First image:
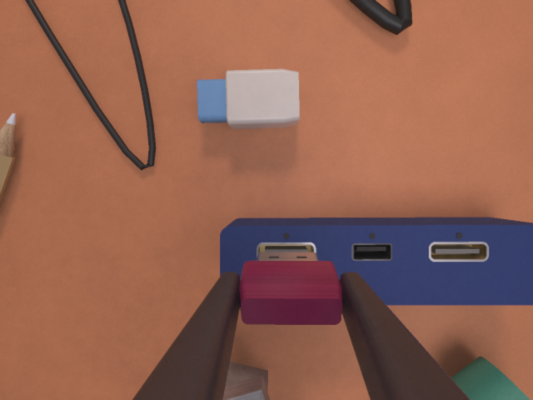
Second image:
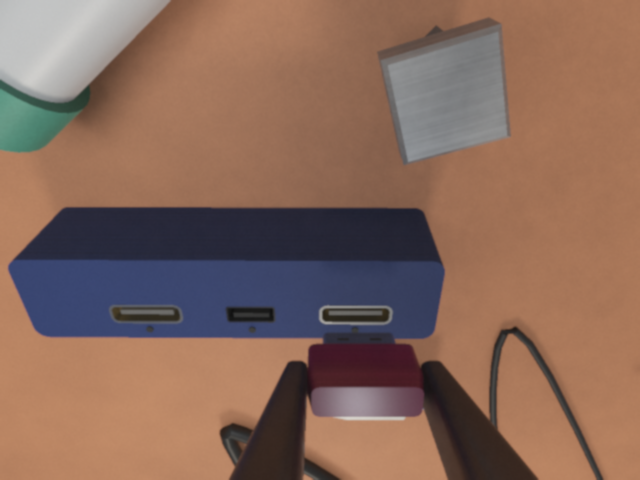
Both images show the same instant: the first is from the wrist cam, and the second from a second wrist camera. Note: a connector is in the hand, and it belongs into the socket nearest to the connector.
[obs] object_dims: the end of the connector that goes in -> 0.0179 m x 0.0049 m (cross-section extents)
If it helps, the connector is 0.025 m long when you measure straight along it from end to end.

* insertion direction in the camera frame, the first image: [0.01, -0.03, 1.00]
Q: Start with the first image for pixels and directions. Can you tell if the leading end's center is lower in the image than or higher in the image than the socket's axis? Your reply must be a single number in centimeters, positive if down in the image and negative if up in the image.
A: +0.01
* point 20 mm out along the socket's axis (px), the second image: (360, 372)
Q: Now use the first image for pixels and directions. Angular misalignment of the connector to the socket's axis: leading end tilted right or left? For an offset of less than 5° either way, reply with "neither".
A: neither
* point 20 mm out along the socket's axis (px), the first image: (289, 267)
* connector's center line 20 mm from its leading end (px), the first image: (290, 299)
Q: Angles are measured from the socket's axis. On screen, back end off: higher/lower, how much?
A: Lower, 15°
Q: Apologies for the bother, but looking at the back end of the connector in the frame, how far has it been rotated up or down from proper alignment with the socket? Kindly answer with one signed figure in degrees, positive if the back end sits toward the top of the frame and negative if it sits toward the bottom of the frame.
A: -15°
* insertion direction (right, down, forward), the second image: [0.01, -0.54, 0.84]
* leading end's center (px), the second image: (358, 340)
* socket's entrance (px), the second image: (355, 315)
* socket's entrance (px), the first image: (286, 252)
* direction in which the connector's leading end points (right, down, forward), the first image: [0.02, -0.29, 0.96]
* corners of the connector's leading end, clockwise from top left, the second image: (322, 332), (394, 332), (393, 349), (322, 349)
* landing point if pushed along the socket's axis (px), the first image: (286, 252)
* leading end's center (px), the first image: (287, 259)
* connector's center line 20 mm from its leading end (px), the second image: (365, 388)
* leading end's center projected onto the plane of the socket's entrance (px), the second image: (355, 314)
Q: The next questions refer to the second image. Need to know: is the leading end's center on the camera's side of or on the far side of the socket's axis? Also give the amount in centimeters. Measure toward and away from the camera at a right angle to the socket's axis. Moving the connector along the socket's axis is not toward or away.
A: camera's side, 0.01 cm
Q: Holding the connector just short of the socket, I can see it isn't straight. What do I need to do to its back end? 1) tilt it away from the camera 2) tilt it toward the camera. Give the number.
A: 1
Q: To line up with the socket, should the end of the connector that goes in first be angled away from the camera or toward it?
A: toward
